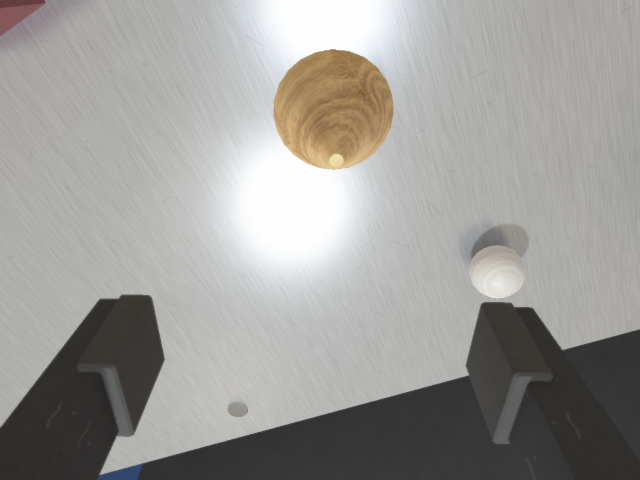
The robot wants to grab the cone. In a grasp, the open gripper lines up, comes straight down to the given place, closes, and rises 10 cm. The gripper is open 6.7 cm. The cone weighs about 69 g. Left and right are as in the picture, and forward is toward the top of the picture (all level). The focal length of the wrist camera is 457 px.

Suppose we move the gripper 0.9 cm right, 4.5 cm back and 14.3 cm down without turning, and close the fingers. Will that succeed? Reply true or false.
false

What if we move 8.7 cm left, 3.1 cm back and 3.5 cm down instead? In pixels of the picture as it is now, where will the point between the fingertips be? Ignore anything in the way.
(42, 329)

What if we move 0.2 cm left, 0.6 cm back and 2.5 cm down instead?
(310, 285)
